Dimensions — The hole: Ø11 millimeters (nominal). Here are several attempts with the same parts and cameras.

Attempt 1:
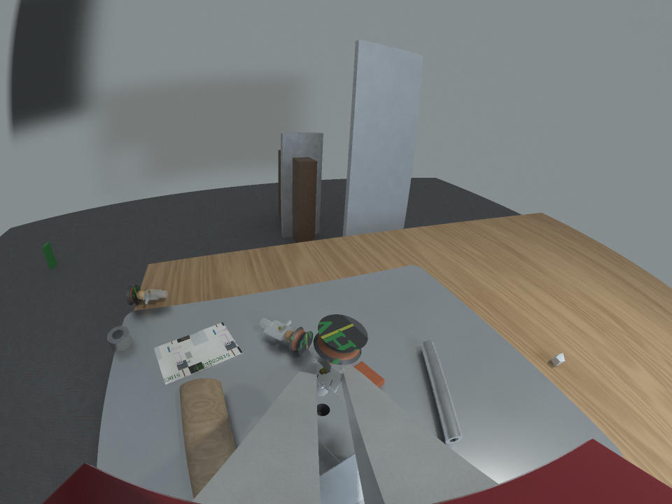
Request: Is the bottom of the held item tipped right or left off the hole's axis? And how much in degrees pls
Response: 11° left

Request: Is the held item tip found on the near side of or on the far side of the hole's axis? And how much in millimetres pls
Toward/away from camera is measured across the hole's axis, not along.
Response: 1.7 mm to the near side

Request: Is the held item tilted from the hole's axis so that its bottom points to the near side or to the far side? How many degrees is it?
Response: 0°
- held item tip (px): [320, 390]
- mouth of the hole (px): [322, 409]

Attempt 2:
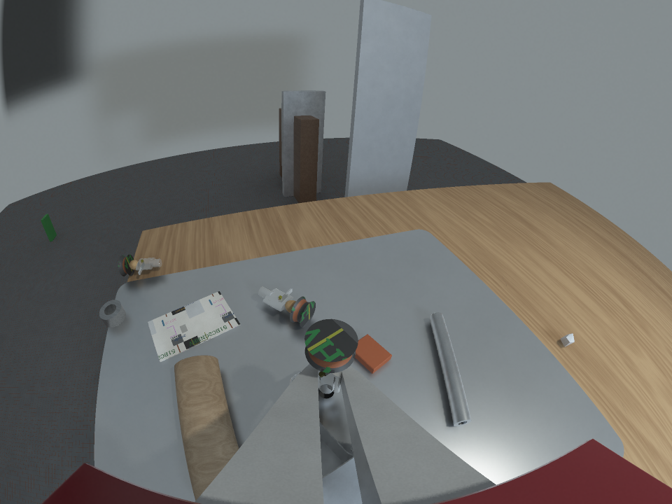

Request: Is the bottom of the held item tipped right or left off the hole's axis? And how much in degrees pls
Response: 0°

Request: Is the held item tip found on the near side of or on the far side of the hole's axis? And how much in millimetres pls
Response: 0.3 mm to the near side

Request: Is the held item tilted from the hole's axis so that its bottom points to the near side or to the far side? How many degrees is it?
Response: 0°
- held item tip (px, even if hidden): [326, 387]
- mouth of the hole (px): [326, 391]

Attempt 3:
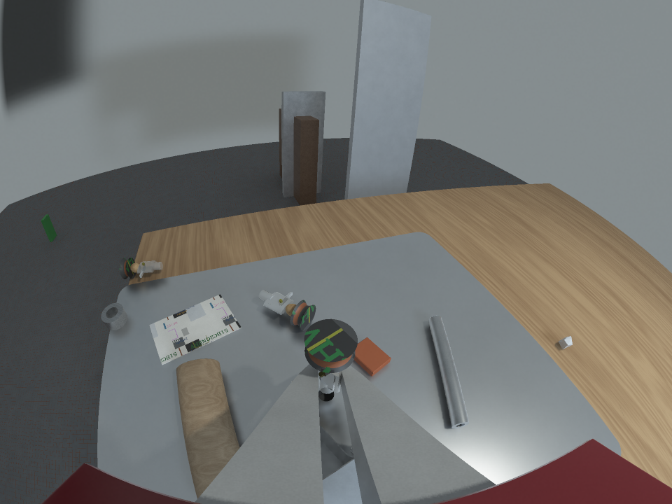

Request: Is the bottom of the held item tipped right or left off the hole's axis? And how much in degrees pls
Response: 0°

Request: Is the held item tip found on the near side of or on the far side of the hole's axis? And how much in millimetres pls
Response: 0.0 mm

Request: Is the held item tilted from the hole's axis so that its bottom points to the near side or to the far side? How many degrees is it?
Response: 0°
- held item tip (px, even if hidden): [326, 387]
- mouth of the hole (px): [326, 394]

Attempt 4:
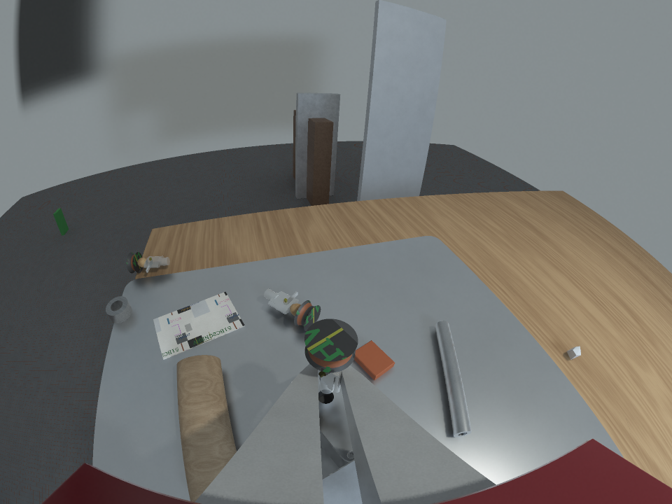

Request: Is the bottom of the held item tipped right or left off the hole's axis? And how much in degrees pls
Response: 0°

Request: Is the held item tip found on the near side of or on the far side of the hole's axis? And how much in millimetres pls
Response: 2.9 mm to the far side

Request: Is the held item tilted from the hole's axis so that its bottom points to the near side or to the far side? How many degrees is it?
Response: 0°
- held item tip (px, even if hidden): [326, 387]
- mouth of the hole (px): [325, 396]

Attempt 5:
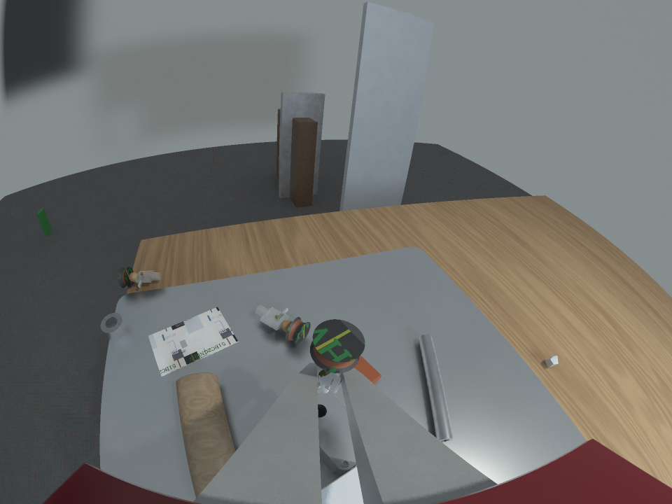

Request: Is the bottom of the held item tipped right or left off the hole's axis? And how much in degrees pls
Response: 5° left

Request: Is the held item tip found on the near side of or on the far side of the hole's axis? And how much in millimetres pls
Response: 5.1 mm to the far side

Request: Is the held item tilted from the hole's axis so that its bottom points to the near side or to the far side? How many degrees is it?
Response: 1° to the near side
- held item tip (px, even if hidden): [322, 387]
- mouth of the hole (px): [319, 410]

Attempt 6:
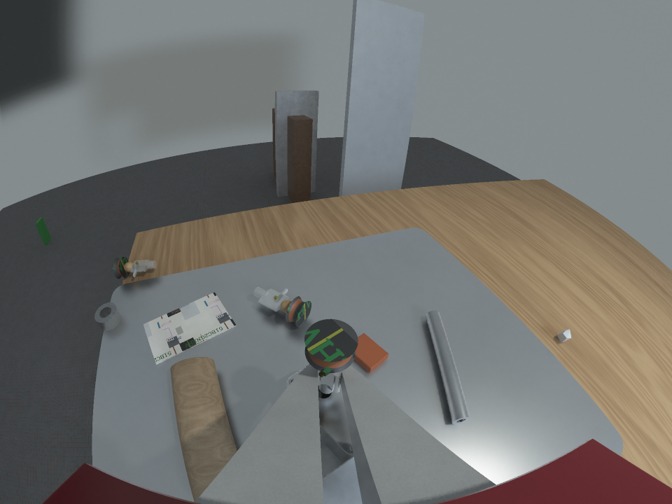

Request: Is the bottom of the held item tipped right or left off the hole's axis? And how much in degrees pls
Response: 0°

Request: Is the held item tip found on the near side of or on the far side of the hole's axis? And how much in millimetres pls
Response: 0.2 mm to the far side

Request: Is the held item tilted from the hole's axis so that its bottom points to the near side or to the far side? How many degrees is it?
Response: 0°
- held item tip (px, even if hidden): [326, 387]
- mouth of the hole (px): [323, 391]

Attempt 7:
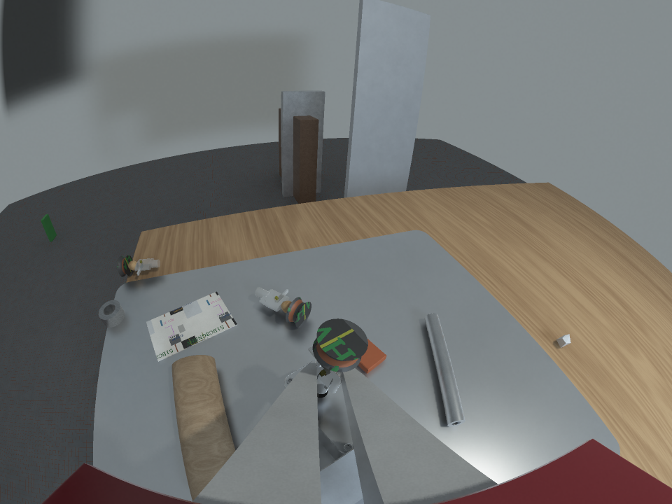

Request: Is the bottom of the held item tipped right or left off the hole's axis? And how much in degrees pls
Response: 10° left

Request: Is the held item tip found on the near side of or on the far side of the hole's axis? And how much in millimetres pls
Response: 2.2 mm to the near side

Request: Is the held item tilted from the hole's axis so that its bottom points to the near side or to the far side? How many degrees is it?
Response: 2° to the near side
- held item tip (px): [320, 387]
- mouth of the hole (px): [320, 390]

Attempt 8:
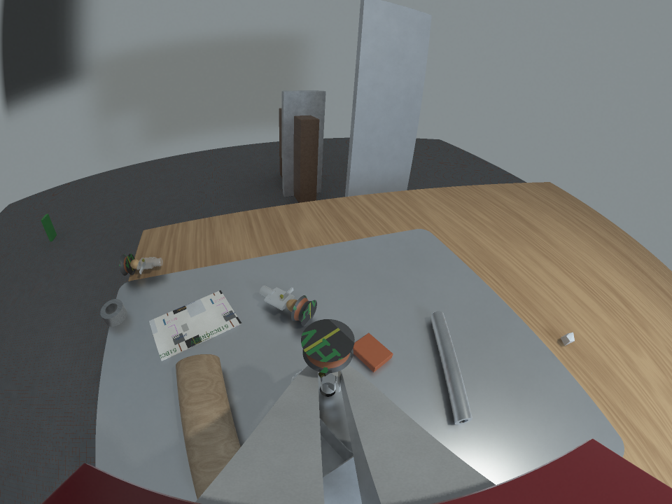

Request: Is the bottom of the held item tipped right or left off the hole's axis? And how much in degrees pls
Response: 3° right

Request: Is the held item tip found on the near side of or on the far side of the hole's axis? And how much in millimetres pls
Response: 1.4 mm to the near side

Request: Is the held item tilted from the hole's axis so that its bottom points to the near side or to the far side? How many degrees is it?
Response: 0°
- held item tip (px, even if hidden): [328, 387]
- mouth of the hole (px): [327, 389]
